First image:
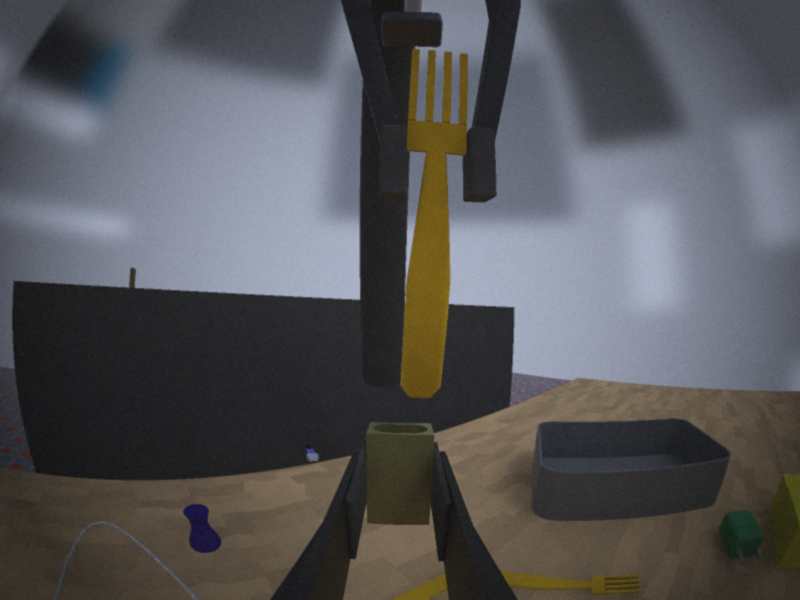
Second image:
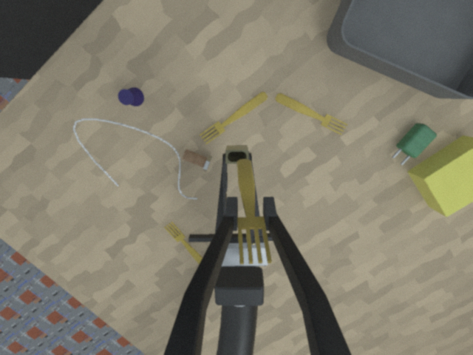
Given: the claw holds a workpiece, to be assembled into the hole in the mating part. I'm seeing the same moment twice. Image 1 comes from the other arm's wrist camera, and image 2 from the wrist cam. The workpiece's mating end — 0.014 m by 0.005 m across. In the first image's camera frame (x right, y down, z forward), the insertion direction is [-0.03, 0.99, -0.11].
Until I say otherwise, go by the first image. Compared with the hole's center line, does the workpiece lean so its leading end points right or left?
Left
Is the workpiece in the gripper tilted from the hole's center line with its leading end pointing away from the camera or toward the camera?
Away
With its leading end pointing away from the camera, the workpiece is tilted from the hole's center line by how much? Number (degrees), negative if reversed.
18.9
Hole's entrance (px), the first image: x=400, y=428
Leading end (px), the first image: x=419, y=395
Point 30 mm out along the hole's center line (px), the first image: x=402, y=347
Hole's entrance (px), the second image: x=237, y=156
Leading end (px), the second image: x=243, y=160
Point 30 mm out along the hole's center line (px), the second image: x=237, y=162
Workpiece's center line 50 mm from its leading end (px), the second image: x=247, y=191
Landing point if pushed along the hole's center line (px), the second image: x=243, y=158
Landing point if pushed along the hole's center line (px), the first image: x=418, y=430
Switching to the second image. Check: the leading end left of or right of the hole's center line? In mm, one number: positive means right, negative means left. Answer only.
6.5
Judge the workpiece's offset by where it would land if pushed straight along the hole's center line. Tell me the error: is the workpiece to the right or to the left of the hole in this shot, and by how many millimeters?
To the right, 6.5 millimeters
